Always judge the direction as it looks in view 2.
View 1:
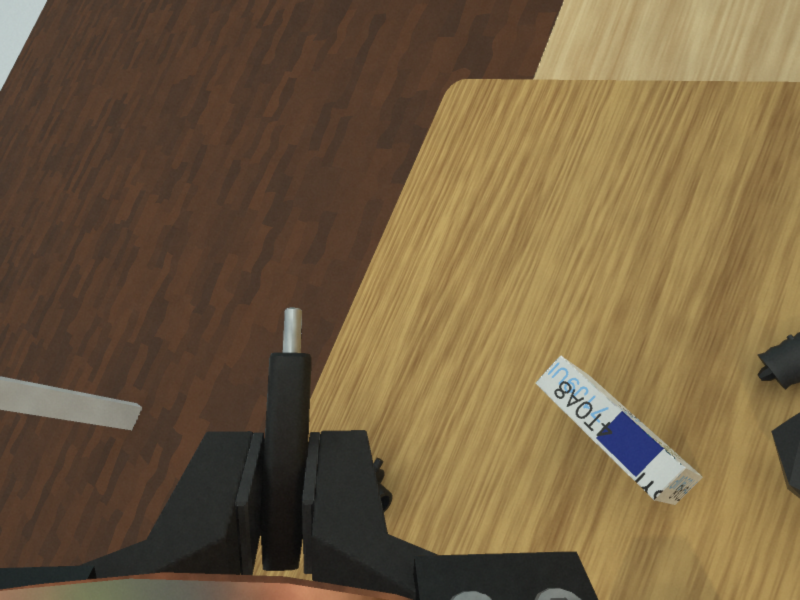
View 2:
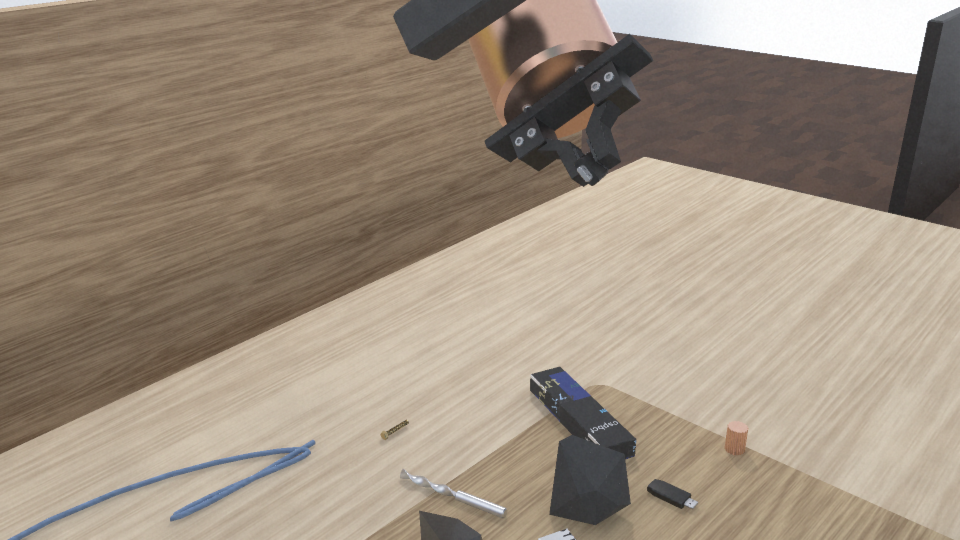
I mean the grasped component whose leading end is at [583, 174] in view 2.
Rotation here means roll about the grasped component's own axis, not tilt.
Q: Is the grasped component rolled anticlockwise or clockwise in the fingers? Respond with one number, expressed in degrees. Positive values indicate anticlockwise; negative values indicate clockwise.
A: +4
